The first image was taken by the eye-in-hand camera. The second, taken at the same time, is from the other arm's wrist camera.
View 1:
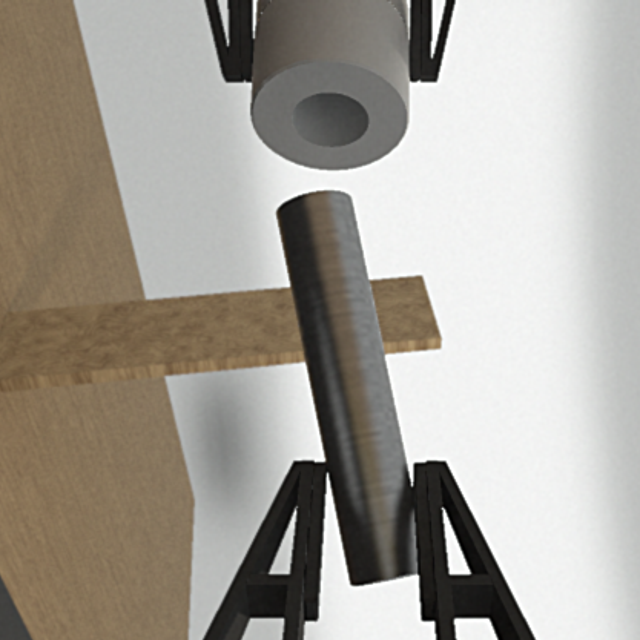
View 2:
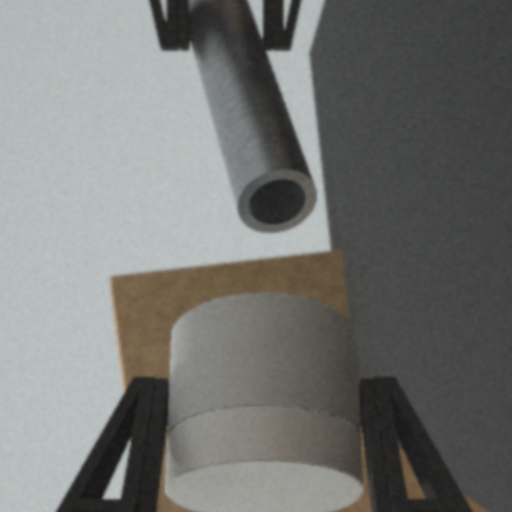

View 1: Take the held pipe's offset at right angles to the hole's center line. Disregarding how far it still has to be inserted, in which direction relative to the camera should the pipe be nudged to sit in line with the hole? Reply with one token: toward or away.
away
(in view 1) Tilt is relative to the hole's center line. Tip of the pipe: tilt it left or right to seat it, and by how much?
Right by 13°
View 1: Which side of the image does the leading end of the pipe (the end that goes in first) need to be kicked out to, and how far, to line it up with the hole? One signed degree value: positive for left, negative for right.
-13°
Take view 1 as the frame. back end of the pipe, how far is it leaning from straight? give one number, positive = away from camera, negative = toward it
+13°
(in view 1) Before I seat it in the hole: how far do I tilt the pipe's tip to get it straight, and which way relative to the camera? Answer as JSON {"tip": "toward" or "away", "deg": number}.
{"tip": "away", "deg": 13}
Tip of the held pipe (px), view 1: (314, 207)
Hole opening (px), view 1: (330, 120)
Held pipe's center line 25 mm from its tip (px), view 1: (345, 360)
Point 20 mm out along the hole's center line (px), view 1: (328, 220)
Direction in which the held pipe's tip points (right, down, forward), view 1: [-0.20, -0.98, 0.09]
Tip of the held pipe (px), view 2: (277, 202)
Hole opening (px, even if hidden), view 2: (264, 336)
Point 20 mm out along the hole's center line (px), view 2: (264, 221)
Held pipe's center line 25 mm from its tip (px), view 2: (246, 104)
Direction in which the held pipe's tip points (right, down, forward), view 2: [0.20, 0.78, -0.59]
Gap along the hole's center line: 20.5 mm
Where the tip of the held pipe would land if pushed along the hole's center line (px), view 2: (278, 323)
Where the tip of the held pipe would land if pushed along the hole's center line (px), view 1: (317, 102)
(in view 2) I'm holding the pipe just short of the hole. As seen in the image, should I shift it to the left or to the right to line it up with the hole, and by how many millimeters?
To the left, 2.0 mm
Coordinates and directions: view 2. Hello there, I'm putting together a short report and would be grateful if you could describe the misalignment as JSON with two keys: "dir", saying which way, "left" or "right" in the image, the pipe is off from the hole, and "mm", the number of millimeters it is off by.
{"dir": "right", "mm": 2.0}
